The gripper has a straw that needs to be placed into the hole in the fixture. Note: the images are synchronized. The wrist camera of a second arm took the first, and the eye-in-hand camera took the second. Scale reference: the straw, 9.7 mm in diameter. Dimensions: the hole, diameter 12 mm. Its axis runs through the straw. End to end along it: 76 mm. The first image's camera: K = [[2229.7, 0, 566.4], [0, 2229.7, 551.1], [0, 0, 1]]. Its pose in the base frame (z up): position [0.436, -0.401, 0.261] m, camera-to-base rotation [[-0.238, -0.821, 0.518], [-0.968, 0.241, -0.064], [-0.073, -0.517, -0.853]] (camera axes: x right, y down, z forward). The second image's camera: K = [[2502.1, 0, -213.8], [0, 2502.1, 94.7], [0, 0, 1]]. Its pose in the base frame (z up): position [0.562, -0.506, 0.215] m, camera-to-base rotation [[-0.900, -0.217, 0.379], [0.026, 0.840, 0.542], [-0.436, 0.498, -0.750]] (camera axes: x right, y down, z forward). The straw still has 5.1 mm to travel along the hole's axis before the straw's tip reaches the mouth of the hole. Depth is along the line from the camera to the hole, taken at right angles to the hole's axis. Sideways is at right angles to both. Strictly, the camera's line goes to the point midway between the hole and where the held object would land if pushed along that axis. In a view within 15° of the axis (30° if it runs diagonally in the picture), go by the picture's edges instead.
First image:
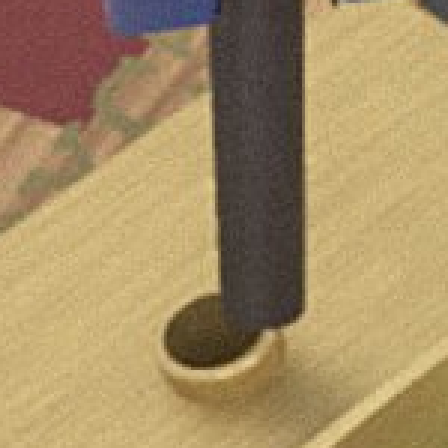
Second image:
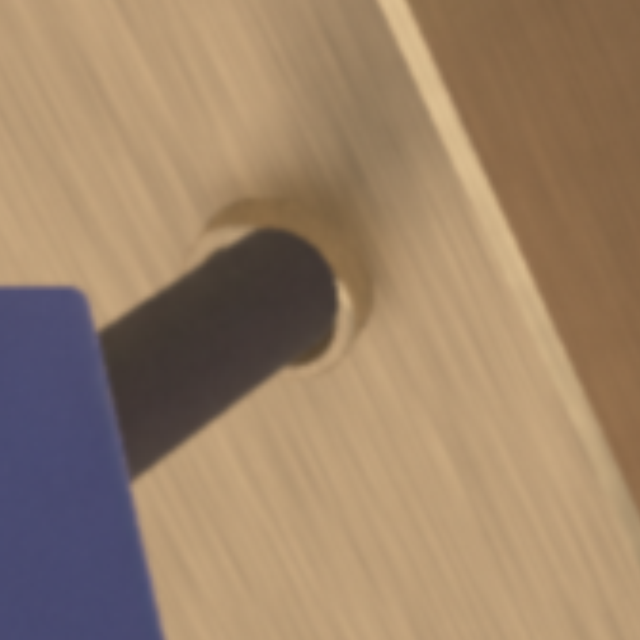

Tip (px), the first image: x=263, y=303
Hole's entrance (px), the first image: x=213, y=330
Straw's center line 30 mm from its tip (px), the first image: x=257, y=73
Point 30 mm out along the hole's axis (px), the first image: x=133, y=140
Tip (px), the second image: x=280, y=288
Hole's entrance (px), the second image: x=264, y=306
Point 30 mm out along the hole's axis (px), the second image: x=97, y=550
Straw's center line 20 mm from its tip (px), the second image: x=148, y=381
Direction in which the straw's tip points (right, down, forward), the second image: [0.61, -0.27, 0.75]
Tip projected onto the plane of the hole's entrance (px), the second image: x=306, y=250
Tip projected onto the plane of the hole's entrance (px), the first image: x=274, y=333
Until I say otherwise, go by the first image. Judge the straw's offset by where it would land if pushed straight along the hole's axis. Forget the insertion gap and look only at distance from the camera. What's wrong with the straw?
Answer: Too close to the camera.
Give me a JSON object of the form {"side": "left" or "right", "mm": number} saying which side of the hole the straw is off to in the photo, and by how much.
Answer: {"side": "right", "mm": 6}
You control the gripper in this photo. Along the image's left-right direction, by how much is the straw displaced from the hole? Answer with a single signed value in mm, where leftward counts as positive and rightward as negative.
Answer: -6 mm
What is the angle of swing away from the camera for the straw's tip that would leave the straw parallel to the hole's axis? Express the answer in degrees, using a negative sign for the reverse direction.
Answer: 4
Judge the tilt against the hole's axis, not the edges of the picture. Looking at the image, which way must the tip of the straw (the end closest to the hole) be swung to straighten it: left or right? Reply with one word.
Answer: right
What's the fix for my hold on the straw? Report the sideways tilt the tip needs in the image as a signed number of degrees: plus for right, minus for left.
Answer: 15°
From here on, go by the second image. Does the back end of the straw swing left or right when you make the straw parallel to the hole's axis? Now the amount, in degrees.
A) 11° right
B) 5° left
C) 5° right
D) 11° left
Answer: A
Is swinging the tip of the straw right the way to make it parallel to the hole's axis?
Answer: No
